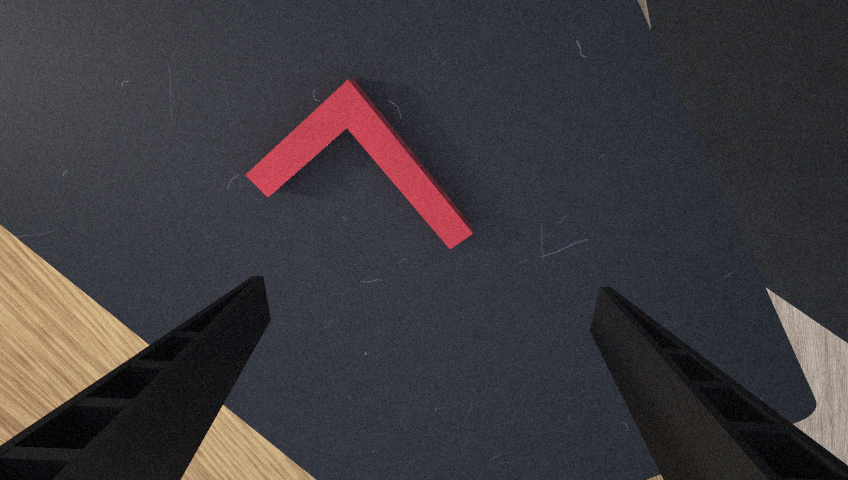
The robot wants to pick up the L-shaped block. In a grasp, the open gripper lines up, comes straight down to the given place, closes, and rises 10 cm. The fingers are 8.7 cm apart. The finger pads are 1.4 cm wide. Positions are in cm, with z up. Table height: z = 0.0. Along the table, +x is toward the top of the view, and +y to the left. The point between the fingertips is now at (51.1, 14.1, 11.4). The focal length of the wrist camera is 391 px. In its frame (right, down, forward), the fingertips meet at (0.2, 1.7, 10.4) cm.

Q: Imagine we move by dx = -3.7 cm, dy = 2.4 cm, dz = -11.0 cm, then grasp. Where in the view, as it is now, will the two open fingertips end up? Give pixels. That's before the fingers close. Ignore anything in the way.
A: (313, 245) and (467, 250)

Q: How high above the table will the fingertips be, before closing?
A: 0.4 cm

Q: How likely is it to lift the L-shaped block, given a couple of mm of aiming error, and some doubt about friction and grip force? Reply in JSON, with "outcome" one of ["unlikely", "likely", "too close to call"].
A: {"outcome": "unlikely"}

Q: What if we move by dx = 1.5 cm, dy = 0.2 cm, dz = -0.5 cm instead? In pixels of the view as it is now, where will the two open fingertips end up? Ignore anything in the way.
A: (259, 238) and (592, 248)

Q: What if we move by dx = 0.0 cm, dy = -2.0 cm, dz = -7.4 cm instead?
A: (377, 206) and (577, 212)
